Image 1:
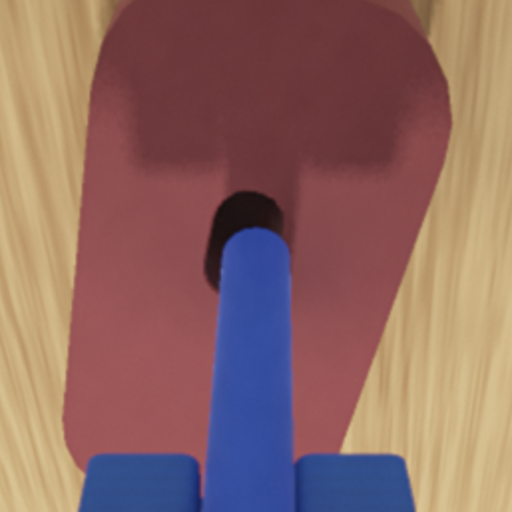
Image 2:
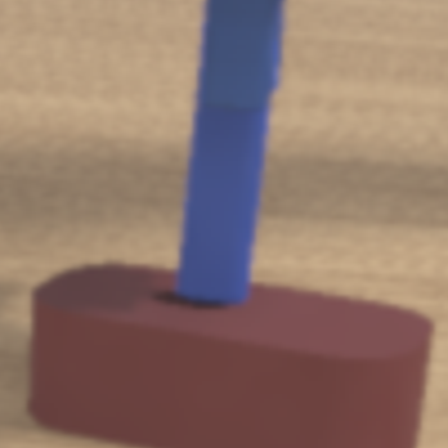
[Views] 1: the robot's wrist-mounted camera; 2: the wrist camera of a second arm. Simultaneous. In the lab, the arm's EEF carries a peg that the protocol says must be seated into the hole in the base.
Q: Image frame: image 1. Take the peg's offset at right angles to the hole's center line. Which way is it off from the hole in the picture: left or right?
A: Right

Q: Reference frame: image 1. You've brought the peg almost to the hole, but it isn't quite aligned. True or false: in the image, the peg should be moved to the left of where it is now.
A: True

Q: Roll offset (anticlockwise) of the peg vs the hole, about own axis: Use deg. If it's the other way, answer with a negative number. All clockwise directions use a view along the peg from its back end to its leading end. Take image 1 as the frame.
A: 12

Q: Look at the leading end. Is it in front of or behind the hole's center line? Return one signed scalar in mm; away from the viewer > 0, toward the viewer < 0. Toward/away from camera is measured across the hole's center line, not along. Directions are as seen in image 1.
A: 3

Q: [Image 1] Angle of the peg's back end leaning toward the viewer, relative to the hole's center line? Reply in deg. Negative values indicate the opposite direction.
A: -2

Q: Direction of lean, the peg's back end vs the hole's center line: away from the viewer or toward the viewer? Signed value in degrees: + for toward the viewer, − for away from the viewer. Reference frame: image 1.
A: -2
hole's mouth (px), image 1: [243, 247]
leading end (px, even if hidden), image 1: [256, 276]
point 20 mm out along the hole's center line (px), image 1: [241, 352]
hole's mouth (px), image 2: [191, 300]
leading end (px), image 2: [211, 298]
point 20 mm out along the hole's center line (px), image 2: [200, 178]
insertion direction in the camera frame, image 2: [-0.06, 0.91, 0.42]
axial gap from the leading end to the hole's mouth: 0 mm
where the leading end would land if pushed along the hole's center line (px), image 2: [211, 300]
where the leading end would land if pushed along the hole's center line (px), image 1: [256, 274]

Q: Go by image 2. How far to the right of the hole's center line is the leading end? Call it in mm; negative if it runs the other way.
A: 3
